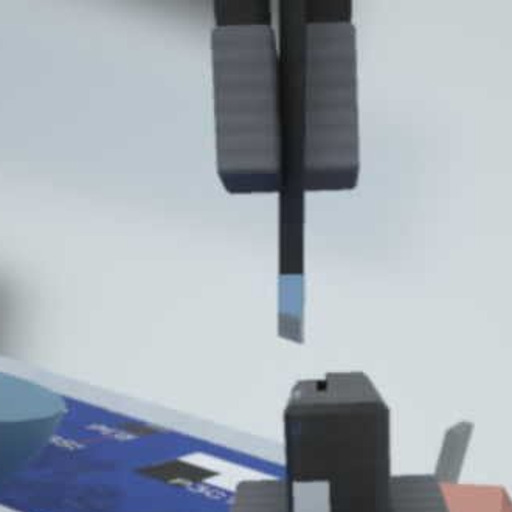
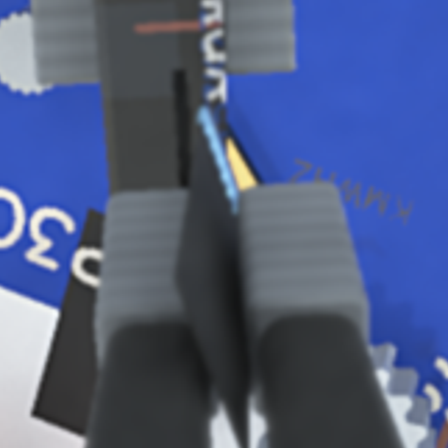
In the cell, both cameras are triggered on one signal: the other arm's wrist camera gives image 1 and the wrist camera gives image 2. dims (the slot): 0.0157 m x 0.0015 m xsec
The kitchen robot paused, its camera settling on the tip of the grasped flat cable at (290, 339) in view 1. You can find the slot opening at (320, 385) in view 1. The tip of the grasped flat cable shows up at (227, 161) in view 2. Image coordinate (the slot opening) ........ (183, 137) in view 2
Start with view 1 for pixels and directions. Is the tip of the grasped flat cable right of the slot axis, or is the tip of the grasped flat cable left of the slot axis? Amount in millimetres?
Left, 4.6 mm

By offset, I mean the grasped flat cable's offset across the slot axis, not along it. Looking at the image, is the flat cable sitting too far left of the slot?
Yes

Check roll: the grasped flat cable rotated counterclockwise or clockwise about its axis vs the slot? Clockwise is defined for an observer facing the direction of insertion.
Counterclockwise

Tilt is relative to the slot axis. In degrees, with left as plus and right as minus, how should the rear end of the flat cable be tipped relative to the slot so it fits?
+3°

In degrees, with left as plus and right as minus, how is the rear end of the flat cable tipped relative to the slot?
-3°

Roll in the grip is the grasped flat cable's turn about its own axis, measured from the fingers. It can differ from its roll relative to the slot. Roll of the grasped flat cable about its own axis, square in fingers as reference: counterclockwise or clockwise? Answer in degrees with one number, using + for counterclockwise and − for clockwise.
17

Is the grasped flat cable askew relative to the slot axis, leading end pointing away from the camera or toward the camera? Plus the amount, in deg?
Away, 2°

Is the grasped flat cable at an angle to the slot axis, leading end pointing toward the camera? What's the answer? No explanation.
No

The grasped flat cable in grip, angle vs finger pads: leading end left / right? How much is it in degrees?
Left, 3°

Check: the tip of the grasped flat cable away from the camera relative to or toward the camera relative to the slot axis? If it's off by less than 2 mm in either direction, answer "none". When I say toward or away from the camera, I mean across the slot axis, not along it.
none

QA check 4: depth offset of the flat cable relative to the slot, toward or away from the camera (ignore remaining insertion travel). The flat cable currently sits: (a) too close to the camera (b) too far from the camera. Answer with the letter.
b
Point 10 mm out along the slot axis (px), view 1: (318, 321)
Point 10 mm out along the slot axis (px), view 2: (183, 164)
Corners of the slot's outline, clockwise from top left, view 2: (173, 70), (186, 70), (194, 201), (181, 202)
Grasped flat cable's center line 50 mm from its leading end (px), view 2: (213, 354)
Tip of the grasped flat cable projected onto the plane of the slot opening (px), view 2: (225, 141)
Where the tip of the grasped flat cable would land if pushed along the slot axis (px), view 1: (292, 385)
